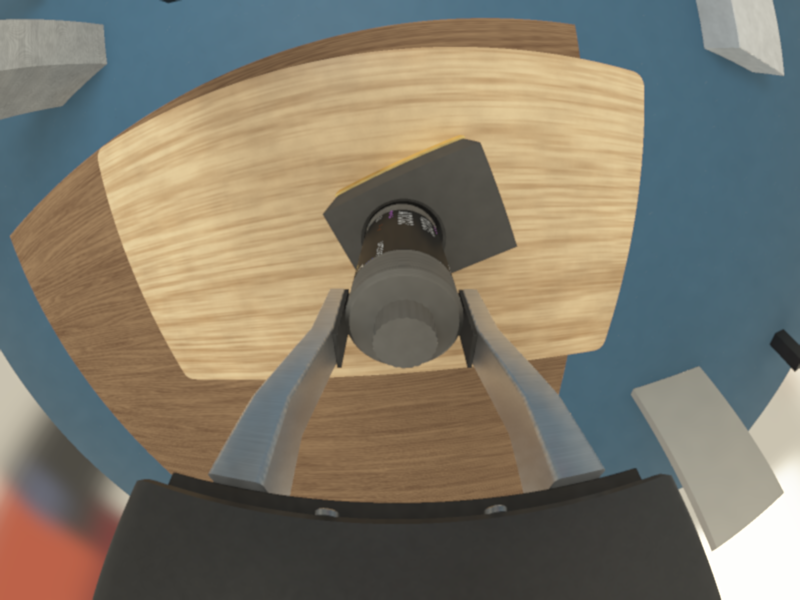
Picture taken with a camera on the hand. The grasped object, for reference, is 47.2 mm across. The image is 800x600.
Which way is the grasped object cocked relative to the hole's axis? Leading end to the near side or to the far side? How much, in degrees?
0°
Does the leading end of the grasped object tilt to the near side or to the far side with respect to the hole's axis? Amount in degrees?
0°
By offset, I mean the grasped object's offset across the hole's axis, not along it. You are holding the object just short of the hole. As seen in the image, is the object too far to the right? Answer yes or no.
No
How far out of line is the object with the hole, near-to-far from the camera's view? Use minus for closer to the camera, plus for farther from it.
-2 mm
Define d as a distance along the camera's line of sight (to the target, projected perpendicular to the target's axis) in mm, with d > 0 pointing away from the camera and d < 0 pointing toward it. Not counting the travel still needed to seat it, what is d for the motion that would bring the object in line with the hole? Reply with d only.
2
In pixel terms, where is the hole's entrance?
[403, 240]
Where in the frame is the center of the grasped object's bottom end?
[401, 237]
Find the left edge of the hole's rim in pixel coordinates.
[364, 242]
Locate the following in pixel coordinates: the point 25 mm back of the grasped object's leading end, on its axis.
[402, 252]
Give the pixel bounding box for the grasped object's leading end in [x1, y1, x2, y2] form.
[369, 206, 434, 267]
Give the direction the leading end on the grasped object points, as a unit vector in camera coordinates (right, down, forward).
[-0.01, -0.53, 0.85]
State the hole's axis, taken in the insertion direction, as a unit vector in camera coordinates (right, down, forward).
[-0.01, -0.53, 0.85]
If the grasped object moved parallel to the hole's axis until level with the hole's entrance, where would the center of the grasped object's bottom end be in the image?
[401, 237]
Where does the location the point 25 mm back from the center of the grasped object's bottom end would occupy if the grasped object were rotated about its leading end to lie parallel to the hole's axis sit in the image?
[402, 252]
